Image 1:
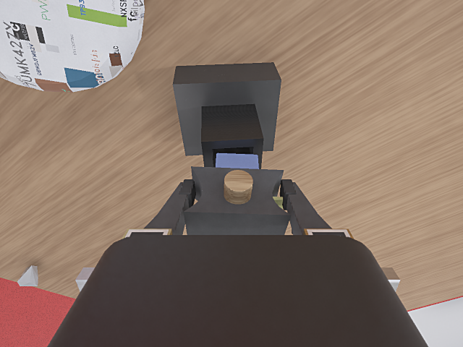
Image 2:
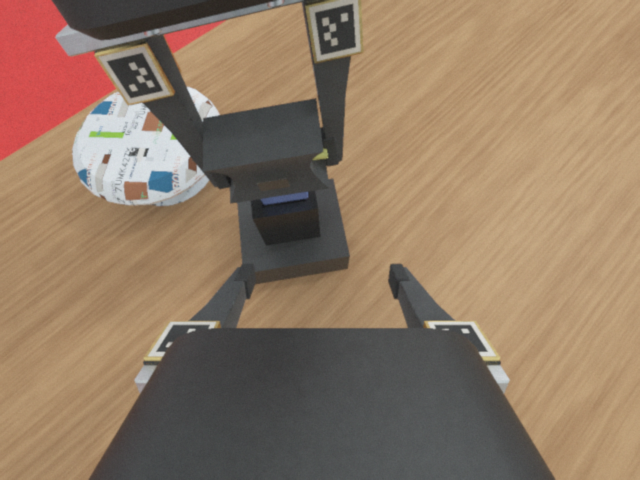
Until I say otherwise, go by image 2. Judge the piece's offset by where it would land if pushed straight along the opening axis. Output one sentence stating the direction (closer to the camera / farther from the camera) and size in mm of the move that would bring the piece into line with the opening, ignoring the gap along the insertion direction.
Move it 1.0 mm farther from the camera.
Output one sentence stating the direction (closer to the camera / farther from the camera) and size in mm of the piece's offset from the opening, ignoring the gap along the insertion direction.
The piece is 1.0 mm closer to the camera.
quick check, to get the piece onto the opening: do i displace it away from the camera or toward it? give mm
away from the camera, 1.0 mm
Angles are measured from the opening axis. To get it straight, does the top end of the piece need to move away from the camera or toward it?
Away
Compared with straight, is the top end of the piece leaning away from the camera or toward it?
Toward
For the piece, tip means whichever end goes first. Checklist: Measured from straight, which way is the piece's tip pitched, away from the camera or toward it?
The tip is pitched 2° away from the camera.
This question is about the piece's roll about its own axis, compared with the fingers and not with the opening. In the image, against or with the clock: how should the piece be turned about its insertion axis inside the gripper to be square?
against the clock
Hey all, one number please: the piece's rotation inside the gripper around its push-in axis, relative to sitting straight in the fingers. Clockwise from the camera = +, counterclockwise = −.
3°
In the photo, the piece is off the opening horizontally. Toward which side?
The right side
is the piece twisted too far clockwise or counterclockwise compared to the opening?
clockwise
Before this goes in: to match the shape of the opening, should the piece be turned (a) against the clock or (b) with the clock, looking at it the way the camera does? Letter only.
a
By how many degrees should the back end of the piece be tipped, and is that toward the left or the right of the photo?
5°, toward the right.
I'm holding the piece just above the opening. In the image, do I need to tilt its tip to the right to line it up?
No
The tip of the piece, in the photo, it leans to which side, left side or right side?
right
